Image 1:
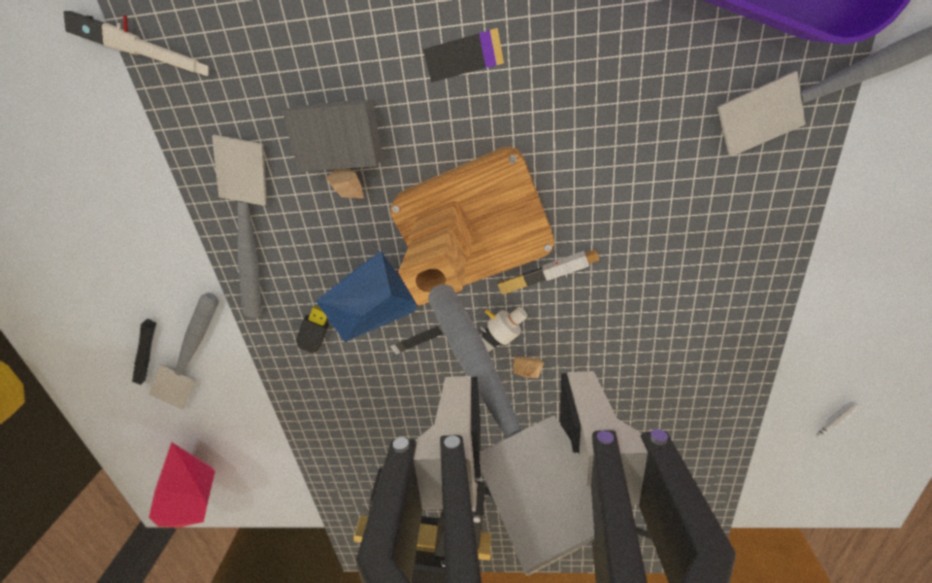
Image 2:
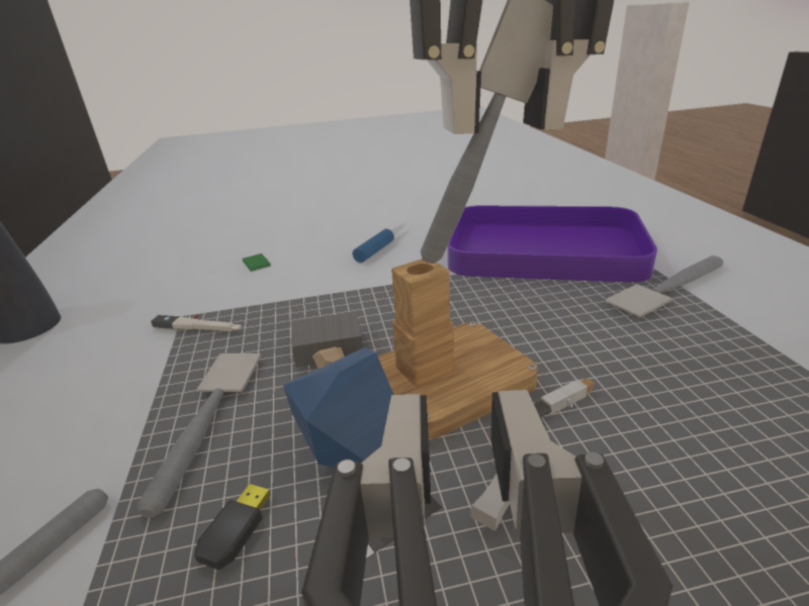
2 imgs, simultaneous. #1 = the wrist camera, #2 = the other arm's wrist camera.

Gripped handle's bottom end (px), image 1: (438, 290)
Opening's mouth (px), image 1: (430, 280)
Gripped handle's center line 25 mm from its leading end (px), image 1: (454, 320)
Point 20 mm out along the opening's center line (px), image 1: (424, 301)
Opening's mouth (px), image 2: (420, 269)
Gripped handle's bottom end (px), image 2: (428, 260)
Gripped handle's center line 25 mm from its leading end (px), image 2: (445, 220)
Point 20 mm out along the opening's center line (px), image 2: (418, 236)
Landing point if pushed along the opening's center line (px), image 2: (428, 269)
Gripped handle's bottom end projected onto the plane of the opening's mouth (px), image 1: (440, 284)
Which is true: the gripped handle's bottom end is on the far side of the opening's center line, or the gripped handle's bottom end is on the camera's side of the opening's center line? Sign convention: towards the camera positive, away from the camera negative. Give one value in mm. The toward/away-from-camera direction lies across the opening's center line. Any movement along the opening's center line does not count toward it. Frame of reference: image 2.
1.6
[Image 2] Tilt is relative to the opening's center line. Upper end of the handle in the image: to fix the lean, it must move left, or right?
left
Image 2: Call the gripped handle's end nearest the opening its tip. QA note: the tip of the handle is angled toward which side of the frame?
Left
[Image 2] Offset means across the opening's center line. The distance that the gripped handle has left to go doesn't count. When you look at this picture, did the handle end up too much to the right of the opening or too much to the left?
right
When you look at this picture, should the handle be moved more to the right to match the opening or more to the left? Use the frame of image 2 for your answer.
left
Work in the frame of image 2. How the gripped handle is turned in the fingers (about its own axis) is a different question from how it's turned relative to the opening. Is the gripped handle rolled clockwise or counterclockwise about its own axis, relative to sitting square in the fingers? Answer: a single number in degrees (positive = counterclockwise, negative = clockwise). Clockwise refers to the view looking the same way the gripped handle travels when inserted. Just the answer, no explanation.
12
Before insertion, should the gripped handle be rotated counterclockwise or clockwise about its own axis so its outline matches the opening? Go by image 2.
Counterclockwise
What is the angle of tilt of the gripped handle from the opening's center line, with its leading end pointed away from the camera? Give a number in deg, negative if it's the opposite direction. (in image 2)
2
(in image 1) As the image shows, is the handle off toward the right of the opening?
Yes
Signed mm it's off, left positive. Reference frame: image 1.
-5.1 mm
